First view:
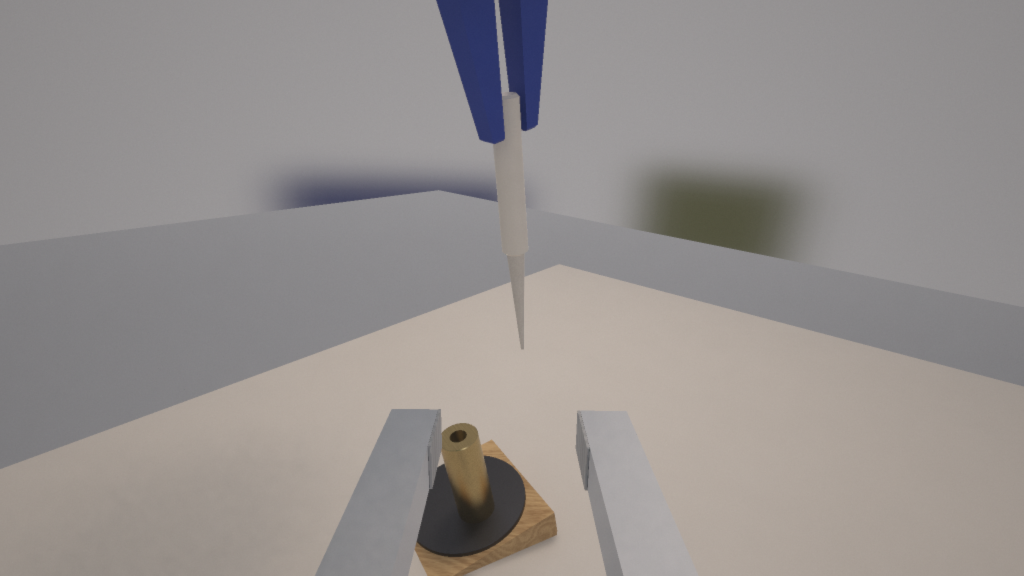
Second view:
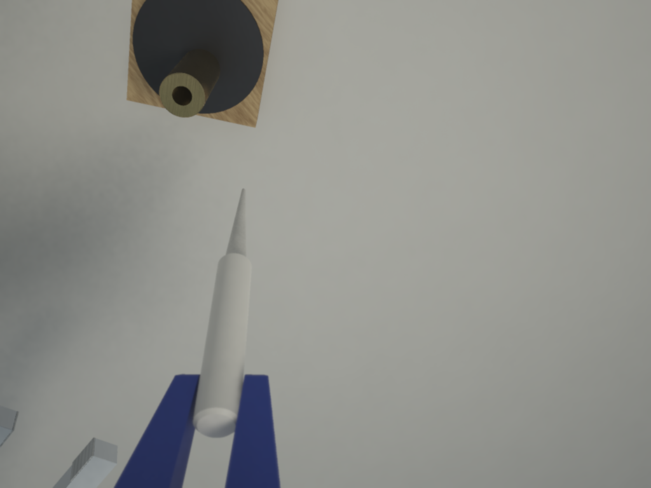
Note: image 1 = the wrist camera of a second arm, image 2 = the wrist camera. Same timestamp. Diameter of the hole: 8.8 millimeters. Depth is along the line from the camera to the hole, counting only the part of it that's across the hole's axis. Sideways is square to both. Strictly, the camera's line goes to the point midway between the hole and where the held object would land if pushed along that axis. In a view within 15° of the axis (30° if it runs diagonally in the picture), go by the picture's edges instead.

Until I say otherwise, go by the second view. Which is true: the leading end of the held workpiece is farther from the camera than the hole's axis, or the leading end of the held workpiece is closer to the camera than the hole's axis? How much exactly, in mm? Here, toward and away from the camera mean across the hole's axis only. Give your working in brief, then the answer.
The second view: tip at (243, 190), hole at (182, 95)
The first view: tip at (522, 348), hole at (458, 436)
Let g be the gap along the axis, d the offset away from the second view's camera, and s the offset to the right in the second view
s ≈ 37.7 mm
In the second view it looks 15.9 mm out along the axis: 0.34 g + 0.92 d - 0.2 s = 15.9
In the first view it looks 29.1 mm out along the axis: 0.76 g - 0.65 d + 0.02 s = 29.1
Solving: g = 44.9 mm, d = 8.9 mm
=> 8.9 mm farther
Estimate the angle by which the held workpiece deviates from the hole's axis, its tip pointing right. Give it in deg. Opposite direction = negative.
-4
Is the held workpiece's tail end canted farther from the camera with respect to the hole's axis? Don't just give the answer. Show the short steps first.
If it were straight, the held workpiece would be seen about 26° from end-on
It's seen about 30° from end-on
Its tail end leans 30 - 26 = 4° farther from the camera, so its tip points closer to the camera
=> yes
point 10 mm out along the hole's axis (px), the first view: (454, 420)
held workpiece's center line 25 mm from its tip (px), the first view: (519, 301)
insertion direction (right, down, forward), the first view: [0.15, 0.88, 0.44]
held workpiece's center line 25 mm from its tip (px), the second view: (239, 224)
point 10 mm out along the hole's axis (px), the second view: (177, 102)
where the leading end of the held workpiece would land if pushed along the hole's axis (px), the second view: (252, 149)
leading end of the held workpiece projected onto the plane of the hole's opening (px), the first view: (535, 424)
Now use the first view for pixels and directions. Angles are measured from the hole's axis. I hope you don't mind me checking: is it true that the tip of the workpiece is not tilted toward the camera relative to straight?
Yes
